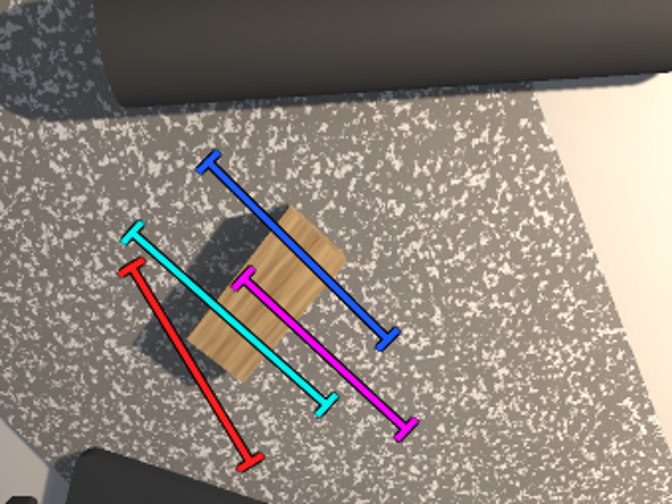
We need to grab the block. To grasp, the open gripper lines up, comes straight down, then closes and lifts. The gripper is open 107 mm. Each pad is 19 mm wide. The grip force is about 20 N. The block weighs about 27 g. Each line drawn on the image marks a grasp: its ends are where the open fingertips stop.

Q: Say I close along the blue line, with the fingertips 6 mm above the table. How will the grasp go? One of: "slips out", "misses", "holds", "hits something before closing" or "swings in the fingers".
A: holds
